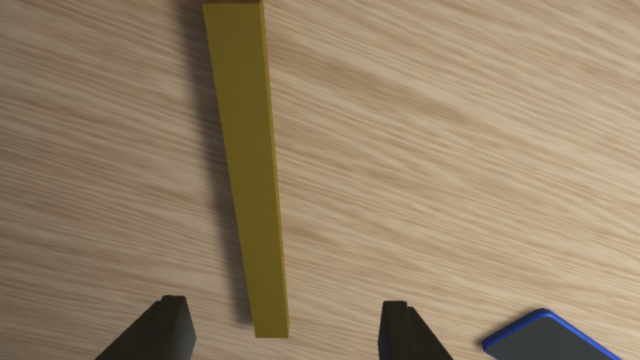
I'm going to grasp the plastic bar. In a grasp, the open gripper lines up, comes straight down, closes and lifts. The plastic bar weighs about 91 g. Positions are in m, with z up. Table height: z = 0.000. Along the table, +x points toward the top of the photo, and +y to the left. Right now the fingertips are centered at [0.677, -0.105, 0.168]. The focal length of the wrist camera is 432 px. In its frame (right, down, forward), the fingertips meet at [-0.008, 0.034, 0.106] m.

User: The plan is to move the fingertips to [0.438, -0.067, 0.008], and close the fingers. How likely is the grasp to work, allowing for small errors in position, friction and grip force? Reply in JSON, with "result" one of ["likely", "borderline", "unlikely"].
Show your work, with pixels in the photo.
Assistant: Open fingertips: [245, 335] and [298, 336]
Their height above the table: 0.008 m
Way in: clear.
The fingers overlap it by 0.005 m from their tips.
Width at the pads: 0.027 m
Once gripped, the pads press on it head-on.
Weight: about 91 g
Center of mass: [258, 209], 0.135 m horizontally from the middle of where it's gripped
The pads can hold that.
Answer: {"result": "likely"}

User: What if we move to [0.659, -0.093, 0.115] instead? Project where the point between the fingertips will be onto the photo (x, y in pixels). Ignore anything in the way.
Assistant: [269, 227]

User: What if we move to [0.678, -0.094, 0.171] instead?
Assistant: [240, 326]

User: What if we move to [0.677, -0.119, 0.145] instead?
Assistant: [342, 254]

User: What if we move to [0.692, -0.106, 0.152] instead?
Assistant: [292, 227]

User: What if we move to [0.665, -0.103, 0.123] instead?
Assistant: [295, 230]
